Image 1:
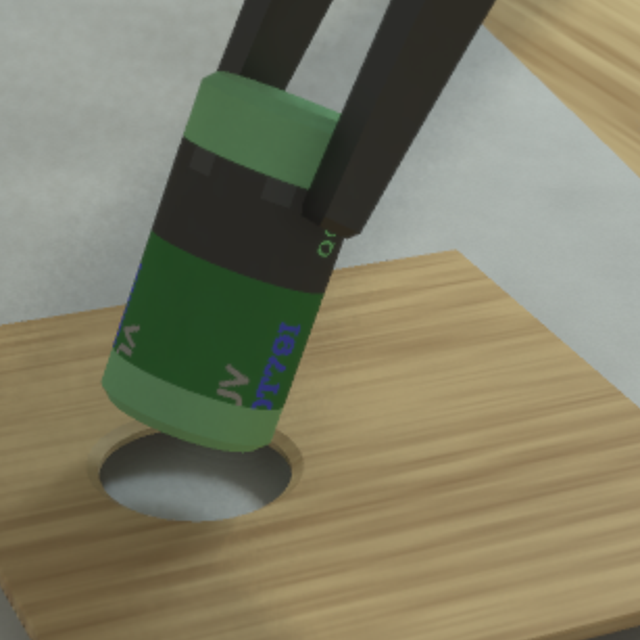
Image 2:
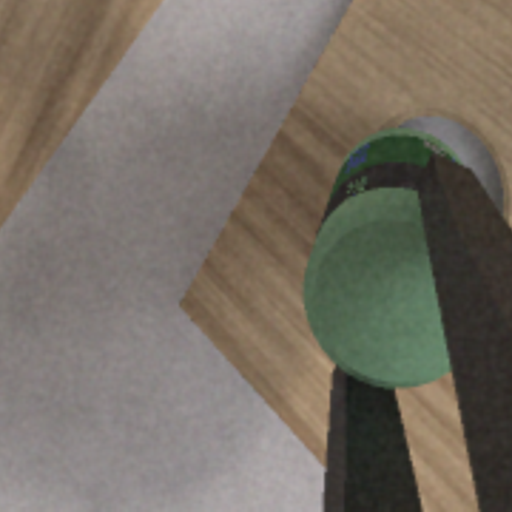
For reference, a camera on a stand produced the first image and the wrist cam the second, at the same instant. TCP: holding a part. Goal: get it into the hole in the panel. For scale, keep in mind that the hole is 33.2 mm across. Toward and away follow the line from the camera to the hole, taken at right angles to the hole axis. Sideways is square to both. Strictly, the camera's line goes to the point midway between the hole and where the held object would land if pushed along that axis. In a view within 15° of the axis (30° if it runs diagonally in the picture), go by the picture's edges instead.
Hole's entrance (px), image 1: (195, 463)
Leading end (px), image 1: (183, 421)
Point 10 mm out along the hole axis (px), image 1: (194, 412)
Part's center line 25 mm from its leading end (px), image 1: (231, 280)
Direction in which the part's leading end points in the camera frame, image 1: [-0.35, 0.90, 0.27]
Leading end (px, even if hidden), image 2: (403, 195)
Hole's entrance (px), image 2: (431, 192)
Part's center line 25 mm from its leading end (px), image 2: (399, 235)
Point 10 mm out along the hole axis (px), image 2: (412, 199)
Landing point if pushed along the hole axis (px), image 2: (421, 188)
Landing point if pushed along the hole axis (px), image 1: (183, 468)
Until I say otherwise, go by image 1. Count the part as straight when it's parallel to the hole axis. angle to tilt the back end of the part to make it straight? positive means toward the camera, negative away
+16°
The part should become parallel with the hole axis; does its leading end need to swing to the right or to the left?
Right
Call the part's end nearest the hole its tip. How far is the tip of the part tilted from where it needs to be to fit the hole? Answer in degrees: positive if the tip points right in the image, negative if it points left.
-19°
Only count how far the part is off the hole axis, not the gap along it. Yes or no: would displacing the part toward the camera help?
No
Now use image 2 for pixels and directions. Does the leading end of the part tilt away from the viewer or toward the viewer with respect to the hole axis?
Away
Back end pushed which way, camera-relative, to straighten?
Away from the camera.
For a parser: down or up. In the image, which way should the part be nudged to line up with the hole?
down
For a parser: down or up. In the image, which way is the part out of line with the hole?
up
